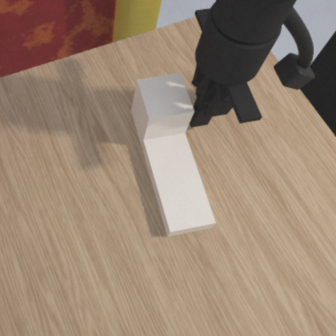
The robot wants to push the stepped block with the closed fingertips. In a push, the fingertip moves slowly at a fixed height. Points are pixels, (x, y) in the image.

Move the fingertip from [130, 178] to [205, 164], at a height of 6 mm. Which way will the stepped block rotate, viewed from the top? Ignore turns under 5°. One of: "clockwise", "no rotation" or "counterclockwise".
counterclockwise
